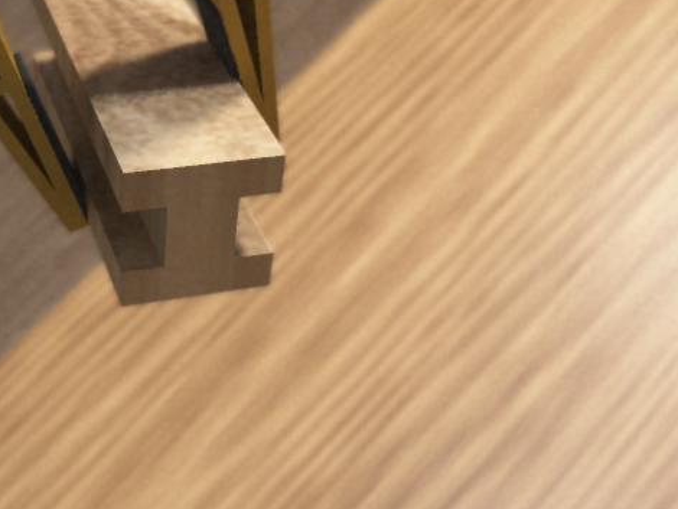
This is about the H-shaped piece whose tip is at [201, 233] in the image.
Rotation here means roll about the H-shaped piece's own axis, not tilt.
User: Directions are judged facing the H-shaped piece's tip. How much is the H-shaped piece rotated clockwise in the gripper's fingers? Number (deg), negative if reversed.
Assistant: 20
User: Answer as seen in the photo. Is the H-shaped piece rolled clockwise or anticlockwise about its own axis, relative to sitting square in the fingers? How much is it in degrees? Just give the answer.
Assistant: clockwise, 20°
